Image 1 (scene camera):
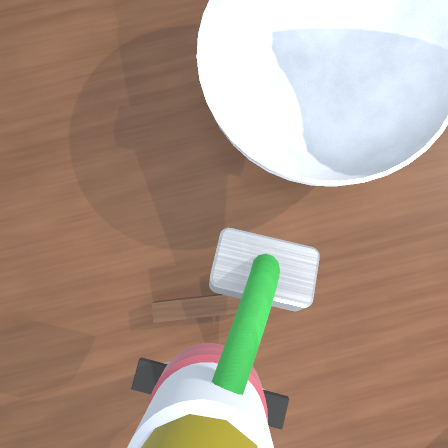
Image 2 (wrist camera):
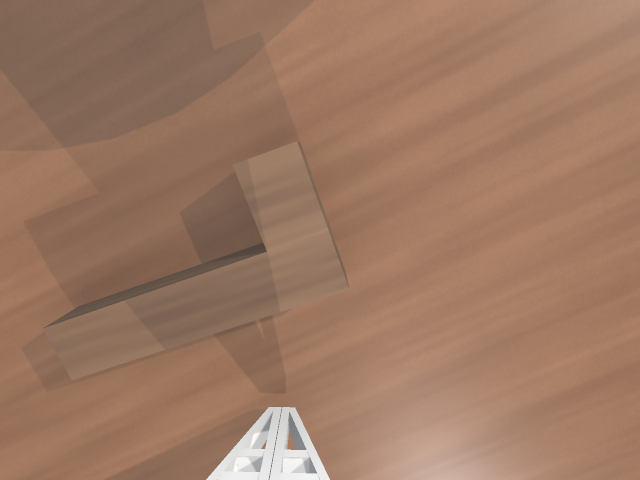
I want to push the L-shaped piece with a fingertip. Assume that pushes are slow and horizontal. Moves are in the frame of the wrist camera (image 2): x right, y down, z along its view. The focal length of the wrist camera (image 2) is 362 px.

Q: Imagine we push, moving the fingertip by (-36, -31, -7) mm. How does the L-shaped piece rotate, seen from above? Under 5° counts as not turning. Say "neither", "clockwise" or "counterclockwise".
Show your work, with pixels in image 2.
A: The push goes from (282, 415) to (145, 310).
In image 2, it goes mostly left.
The center of mass is at (219, 277). Projected to the push's height, it's at (222, 273).
The push's line passes below the center of mass.
Pushing left, below the center of mass, turns it clockwise.
Answer: clockwise
